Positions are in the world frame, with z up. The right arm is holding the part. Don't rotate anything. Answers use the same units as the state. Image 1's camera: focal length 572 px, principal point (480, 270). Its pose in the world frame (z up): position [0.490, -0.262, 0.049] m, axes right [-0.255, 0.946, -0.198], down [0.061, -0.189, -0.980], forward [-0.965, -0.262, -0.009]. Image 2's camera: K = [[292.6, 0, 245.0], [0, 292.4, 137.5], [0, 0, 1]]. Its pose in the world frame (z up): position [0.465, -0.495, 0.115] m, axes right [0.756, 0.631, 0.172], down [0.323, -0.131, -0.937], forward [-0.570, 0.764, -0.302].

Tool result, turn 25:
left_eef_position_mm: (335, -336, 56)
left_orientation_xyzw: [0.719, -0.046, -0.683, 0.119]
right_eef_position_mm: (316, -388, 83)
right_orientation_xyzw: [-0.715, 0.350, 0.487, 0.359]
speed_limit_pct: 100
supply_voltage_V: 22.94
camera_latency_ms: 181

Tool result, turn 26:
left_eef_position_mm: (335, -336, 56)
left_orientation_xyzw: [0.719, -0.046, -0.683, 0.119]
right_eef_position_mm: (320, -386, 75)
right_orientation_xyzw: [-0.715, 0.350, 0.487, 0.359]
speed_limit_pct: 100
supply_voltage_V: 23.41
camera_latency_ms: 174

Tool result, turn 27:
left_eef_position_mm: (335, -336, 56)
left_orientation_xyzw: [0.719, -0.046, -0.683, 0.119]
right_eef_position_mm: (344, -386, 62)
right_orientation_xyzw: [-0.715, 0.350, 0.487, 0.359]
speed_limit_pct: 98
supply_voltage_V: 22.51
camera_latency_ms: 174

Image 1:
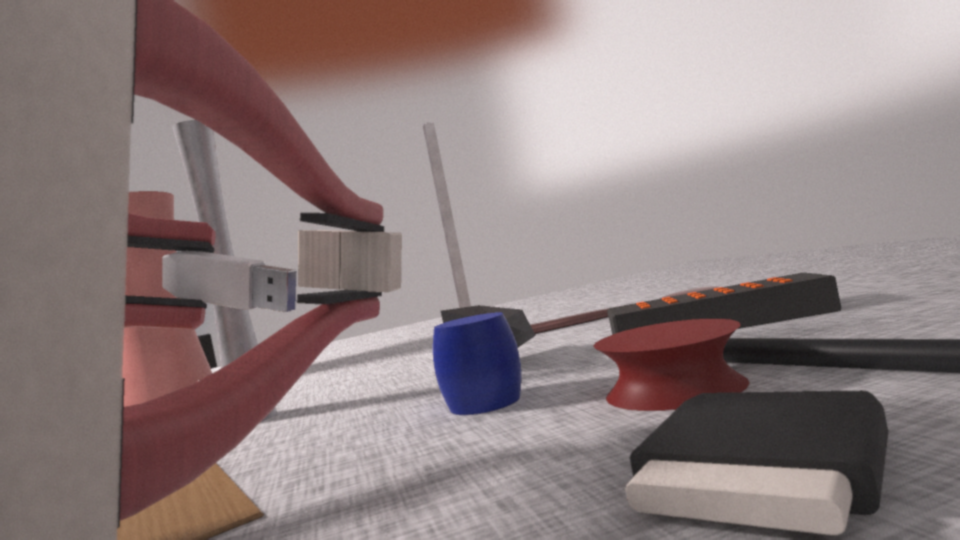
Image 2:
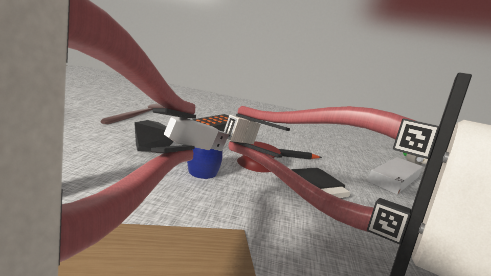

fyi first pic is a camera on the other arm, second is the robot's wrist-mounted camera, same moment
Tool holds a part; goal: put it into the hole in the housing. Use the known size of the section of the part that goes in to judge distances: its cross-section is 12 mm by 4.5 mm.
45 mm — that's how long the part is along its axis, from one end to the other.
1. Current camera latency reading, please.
174 ms
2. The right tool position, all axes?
(344, -386, 62)
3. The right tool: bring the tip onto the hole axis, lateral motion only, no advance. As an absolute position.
(343, -384, 71)
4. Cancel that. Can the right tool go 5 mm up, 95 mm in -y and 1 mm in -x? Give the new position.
(343, -481, 67)
